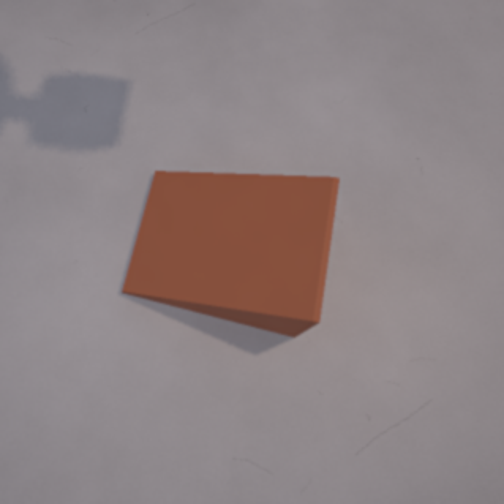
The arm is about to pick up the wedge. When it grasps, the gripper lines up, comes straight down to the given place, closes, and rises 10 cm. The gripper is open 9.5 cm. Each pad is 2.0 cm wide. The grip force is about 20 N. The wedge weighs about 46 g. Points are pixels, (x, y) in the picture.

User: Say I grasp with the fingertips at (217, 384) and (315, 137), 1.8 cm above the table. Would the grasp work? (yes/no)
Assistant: yes
